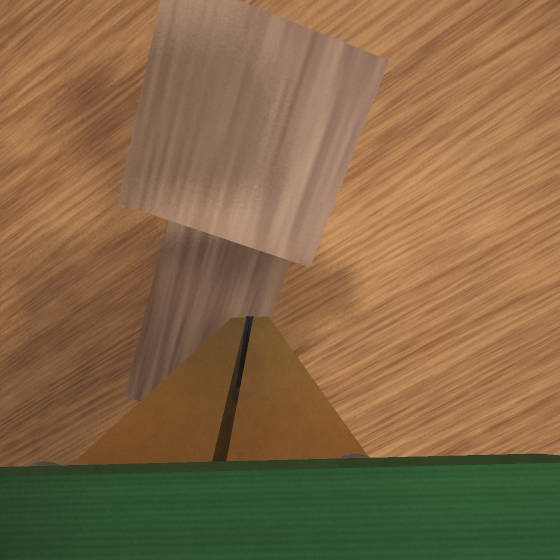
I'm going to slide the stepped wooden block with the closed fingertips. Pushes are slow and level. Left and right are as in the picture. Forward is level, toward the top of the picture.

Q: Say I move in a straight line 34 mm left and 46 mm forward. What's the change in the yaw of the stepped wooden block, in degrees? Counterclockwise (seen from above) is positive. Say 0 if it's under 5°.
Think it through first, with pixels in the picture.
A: The push goes from (250, 324) to (110, 152).
In the picture, it goes mostly up.
The center of mass is at (239, 204). Projected to the push's height, it's at (226, 214).
The push's line passes left of the center of mass.
Pushing up, left of the center of mass, turns it clockwise.
Answer: -12

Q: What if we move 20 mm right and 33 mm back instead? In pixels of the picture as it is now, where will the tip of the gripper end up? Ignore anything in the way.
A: (318, 423)

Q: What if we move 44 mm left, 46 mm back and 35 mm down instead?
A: (154, 392)

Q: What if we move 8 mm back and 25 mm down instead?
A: (256, 317)

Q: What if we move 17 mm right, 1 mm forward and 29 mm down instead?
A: (303, 288)
